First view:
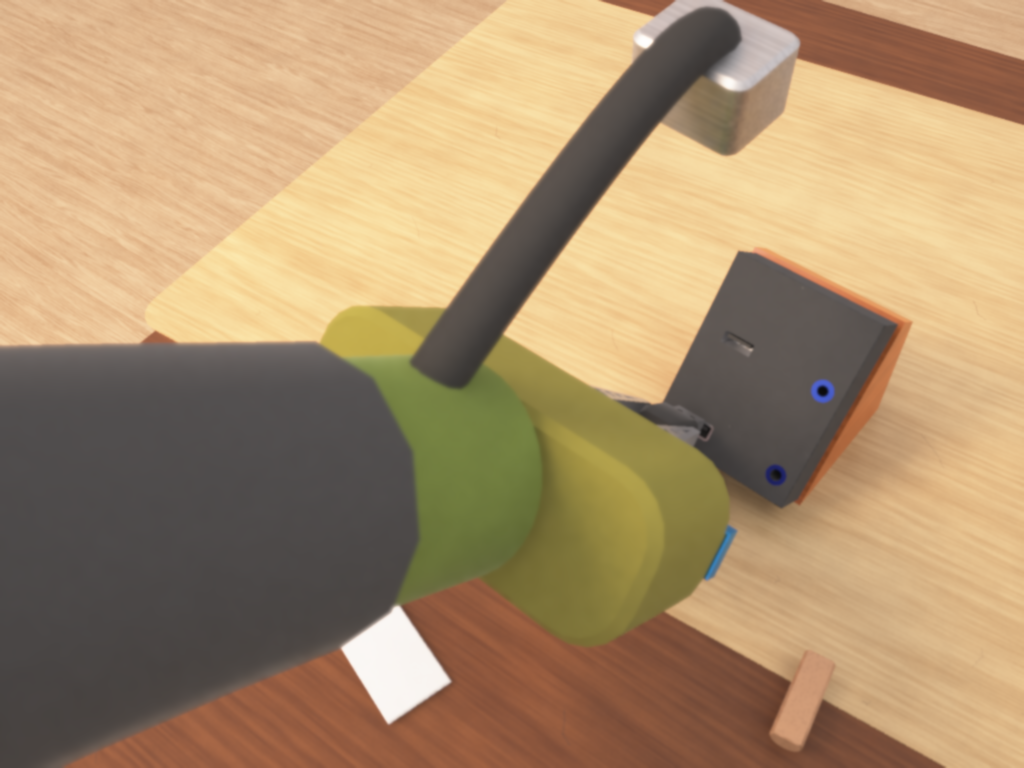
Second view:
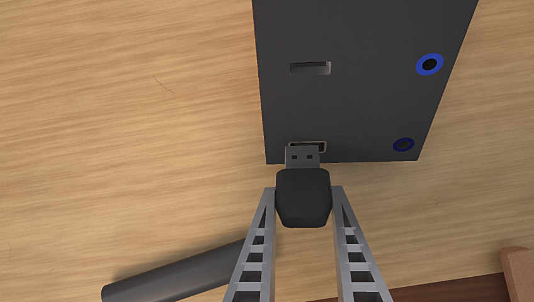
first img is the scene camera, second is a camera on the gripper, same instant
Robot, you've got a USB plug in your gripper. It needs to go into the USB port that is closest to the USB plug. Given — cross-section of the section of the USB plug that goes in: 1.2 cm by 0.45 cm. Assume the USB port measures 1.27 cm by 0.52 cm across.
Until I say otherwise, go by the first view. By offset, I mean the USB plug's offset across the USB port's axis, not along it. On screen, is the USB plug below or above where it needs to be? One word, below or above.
above
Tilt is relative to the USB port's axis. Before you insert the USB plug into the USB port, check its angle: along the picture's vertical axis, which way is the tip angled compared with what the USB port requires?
Down
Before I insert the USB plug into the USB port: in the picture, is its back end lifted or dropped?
Lifted
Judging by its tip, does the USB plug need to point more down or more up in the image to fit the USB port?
up
